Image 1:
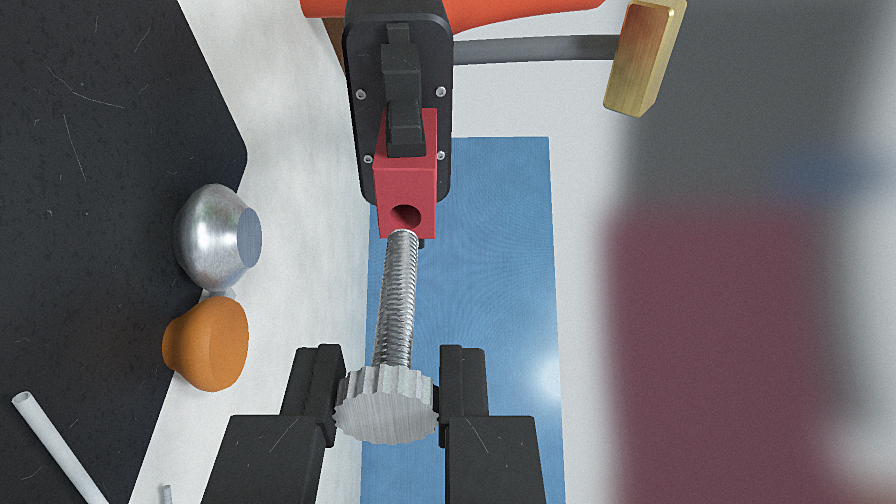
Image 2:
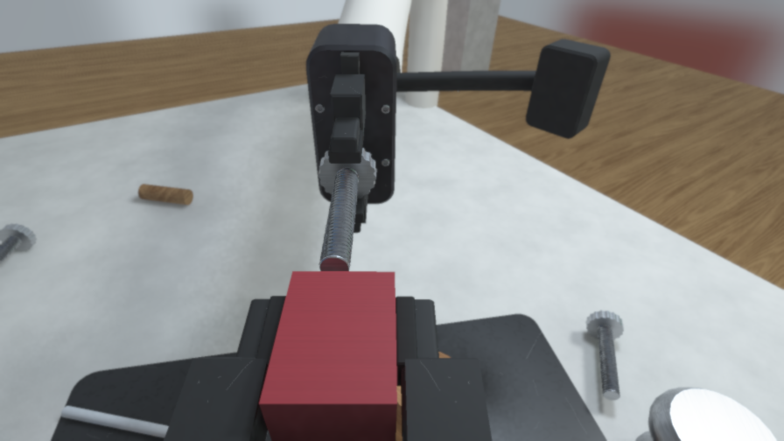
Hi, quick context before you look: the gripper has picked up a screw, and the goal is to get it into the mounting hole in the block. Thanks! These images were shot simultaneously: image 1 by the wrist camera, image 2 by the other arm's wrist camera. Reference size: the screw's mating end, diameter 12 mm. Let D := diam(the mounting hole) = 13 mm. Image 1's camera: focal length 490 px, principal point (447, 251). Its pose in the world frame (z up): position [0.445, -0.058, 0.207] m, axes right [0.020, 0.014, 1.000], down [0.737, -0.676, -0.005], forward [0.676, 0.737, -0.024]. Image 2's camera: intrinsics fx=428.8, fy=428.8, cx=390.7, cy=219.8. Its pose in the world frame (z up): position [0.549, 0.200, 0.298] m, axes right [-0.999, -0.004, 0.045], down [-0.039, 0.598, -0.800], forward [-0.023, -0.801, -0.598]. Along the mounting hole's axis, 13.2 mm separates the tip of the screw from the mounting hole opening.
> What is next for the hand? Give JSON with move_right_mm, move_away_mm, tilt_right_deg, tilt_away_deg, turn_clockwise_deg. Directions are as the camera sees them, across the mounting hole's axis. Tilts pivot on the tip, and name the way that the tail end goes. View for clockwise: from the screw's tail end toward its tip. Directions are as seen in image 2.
{"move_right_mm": 0.0, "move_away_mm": 0.0, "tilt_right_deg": 0, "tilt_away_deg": 0, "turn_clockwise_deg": 0}
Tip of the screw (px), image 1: (403, 239)
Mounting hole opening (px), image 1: (405, 217)
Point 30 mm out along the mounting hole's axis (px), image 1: (400, 271)
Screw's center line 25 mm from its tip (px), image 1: (398, 288)
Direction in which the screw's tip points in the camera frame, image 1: [0.00, -0.68, 0.73]
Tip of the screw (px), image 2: (334, 268)
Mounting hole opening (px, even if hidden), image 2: (330, 294)
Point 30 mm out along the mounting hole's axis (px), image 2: (338, 239)
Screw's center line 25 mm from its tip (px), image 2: (340, 226)
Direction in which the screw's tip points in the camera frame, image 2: [0.00, 0.61, -0.79]
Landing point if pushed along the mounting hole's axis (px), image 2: (330, 294)
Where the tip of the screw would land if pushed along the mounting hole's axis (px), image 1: (405, 217)

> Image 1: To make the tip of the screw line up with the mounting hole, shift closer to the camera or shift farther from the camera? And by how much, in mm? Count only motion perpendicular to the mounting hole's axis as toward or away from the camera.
0.0 mm

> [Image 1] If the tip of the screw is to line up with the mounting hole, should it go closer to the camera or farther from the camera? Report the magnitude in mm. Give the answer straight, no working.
0.0 mm
